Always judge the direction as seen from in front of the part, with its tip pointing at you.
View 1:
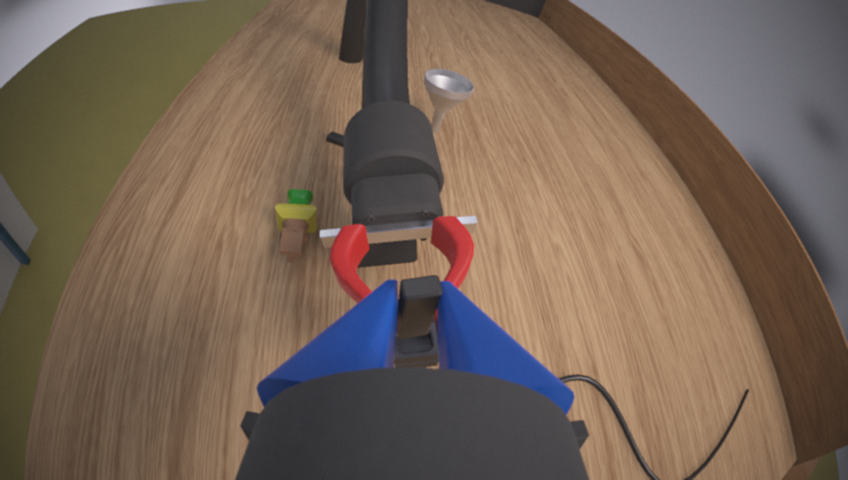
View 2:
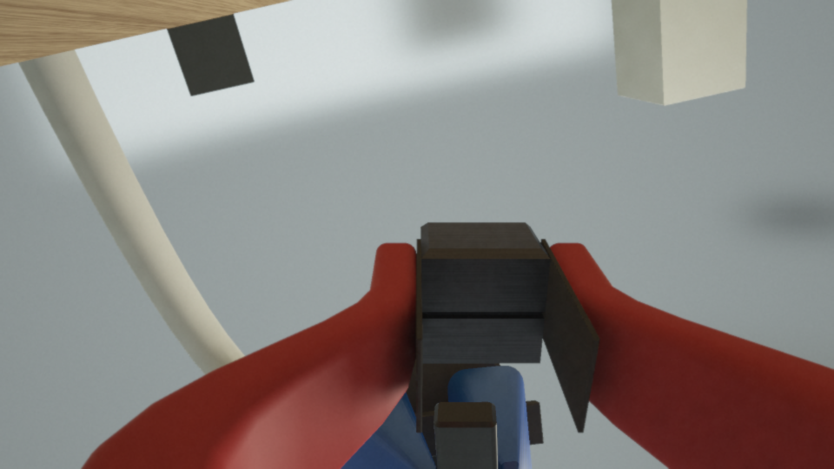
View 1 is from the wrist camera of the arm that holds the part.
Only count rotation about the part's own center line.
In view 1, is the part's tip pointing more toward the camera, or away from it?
Away
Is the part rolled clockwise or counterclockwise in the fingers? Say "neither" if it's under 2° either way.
Clockwise
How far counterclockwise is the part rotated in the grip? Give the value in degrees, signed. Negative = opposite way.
-14.0
